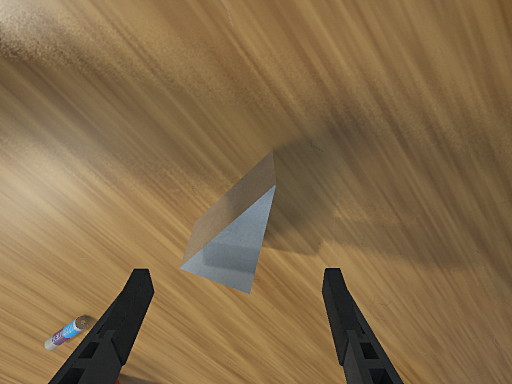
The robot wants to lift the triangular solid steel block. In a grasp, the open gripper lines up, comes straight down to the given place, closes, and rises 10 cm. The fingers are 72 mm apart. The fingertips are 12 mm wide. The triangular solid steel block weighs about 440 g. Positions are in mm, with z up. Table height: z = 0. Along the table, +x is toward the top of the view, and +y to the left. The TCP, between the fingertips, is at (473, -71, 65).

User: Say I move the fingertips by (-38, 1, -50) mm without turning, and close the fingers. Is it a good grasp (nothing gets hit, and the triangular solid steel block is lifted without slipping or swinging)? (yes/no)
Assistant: no

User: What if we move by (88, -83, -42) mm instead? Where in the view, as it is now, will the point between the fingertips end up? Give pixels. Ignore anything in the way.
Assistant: (444, 41)

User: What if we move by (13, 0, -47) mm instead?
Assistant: (242, 198)

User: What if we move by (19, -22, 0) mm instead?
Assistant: (293, 245)

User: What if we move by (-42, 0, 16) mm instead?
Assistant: (237, 377)

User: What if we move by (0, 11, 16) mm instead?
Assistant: (204, 311)

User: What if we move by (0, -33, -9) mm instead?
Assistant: (312, 265)
